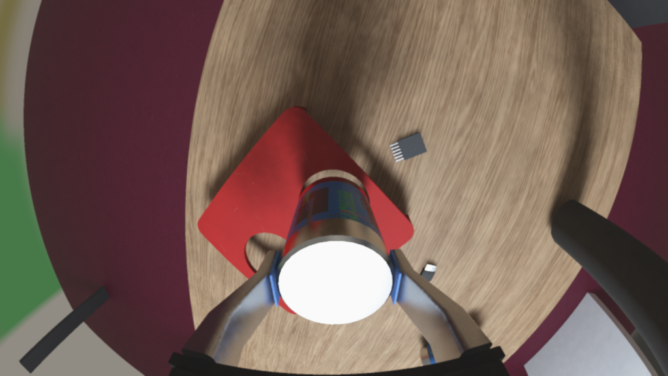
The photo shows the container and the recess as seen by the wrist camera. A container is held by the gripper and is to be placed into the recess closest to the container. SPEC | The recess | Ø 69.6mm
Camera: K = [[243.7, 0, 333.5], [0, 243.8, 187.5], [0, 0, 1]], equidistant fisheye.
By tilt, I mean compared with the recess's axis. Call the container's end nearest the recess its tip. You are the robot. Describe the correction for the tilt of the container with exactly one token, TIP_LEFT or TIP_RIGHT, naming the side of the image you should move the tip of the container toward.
TIP_RIGHT

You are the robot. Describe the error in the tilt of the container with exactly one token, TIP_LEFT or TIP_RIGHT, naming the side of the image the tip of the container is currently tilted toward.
TIP_LEFT

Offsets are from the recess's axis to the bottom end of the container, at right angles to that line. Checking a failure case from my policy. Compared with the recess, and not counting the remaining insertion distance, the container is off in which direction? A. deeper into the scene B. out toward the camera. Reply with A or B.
B

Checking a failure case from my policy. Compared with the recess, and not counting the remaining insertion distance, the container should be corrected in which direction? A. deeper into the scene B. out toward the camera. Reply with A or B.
A

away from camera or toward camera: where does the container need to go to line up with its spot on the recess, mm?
away from camera, 6.4 mm
